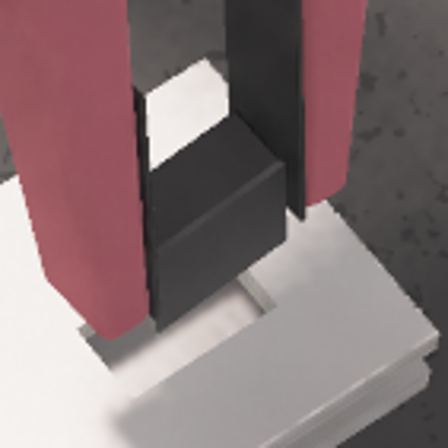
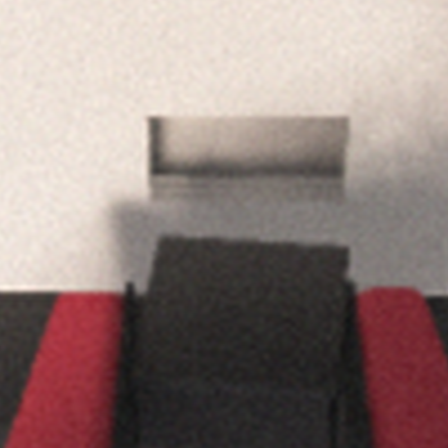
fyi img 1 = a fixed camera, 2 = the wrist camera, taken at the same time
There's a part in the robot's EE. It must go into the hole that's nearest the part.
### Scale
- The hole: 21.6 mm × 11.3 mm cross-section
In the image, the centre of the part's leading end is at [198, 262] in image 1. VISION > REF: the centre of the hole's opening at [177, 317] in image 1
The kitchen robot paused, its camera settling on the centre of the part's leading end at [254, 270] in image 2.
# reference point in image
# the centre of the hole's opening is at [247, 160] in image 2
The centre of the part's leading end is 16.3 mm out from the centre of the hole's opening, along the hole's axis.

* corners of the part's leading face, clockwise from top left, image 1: [117, 283], [238, 195], [279, 241], [157, 330]
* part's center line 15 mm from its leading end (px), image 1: [195, 208]
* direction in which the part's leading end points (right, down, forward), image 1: [0.10, 0.43, 0.90]
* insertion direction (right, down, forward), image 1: [0.01, 0.48, 0.88]
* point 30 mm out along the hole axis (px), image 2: [251, 349]
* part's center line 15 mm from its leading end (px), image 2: [239, 371]
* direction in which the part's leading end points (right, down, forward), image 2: [0.09, -0.70, 0.71]
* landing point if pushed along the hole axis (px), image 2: [252, 173]
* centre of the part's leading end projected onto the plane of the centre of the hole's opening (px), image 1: [189, 325]

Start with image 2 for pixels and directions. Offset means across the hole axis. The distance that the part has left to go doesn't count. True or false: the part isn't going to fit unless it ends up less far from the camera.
True

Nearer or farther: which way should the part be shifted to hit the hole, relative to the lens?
Nearer

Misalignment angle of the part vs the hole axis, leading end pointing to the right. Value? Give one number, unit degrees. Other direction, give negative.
6

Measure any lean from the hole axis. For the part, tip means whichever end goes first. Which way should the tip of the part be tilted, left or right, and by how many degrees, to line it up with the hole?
Left, 6 degrees
